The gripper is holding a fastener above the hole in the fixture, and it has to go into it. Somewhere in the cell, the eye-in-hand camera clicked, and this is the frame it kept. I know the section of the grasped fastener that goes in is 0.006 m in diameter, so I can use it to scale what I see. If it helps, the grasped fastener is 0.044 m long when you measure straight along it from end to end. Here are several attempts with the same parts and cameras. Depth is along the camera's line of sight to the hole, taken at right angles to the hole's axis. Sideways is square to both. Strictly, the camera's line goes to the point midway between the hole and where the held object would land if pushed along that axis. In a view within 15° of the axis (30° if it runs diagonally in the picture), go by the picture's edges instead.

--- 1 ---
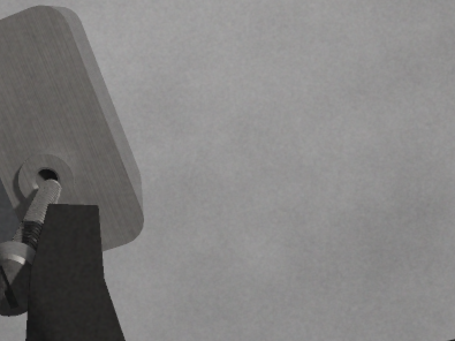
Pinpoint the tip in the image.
(51, 189)
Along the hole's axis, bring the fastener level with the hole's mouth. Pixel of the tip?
(54, 181)

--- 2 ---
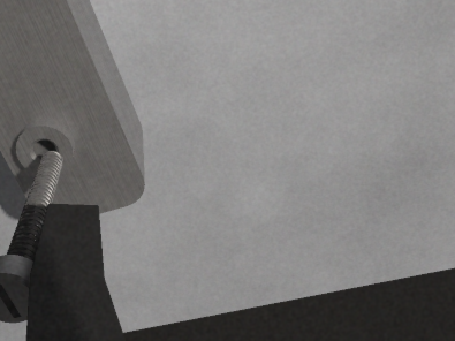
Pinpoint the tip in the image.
(52, 159)
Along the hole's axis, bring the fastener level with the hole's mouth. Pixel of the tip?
(55, 151)

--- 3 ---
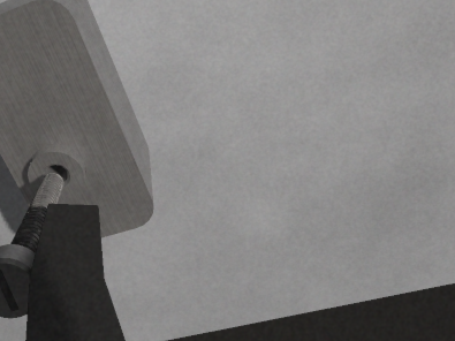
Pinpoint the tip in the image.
(53, 182)
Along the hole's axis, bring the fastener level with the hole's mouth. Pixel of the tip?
(56, 172)

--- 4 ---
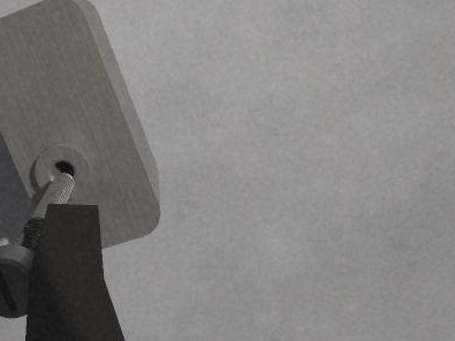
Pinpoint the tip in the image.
(64, 182)
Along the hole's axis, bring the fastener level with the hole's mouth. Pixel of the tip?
(68, 173)

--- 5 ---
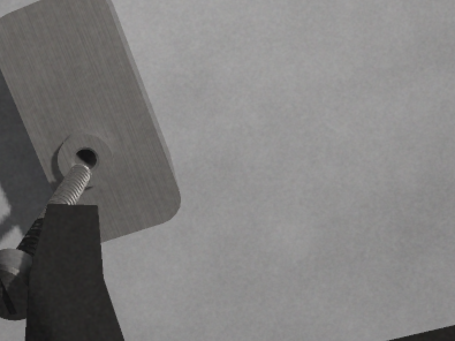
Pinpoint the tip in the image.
(81, 173)
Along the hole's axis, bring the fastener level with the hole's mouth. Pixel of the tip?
(84, 160)

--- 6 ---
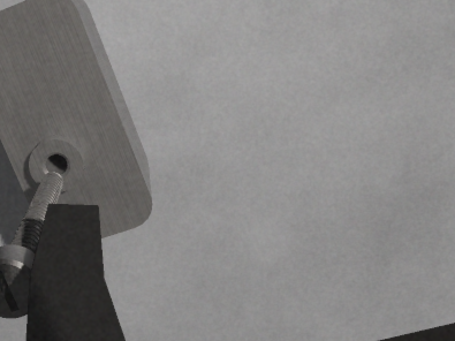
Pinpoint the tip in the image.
(53, 181)
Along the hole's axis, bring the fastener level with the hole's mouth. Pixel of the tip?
(58, 169)

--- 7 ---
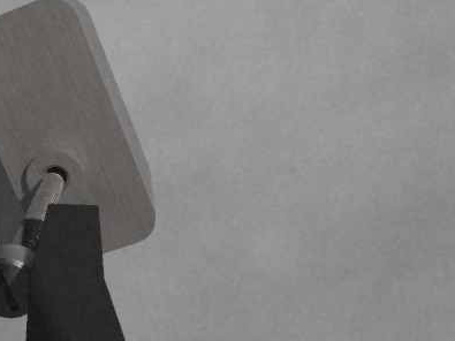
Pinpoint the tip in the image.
(53, 182)
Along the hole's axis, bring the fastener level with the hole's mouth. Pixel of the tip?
(54, 179)

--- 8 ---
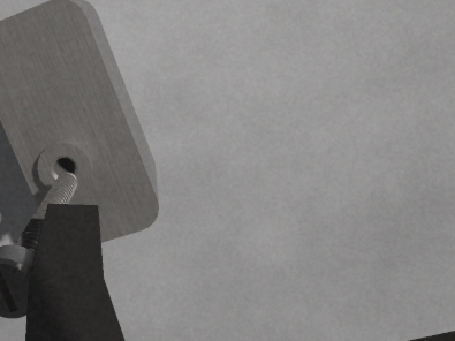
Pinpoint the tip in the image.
(67, 182)
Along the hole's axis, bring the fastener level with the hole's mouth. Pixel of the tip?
(73, 167)
